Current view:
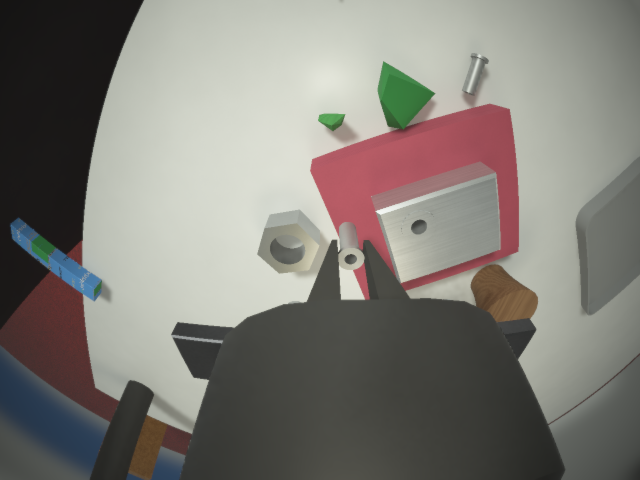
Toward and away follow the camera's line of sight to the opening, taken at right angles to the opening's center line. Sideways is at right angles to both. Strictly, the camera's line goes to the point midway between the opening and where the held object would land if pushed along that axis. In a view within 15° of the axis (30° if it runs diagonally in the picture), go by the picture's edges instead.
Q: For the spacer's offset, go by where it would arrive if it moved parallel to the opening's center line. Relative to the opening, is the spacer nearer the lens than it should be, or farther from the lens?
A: Nearer
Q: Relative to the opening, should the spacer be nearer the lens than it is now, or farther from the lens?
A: Farther
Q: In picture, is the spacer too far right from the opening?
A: No
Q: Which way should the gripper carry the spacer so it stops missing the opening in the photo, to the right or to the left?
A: It should carry it to the right.
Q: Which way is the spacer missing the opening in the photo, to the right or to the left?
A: It's missing it to the left.
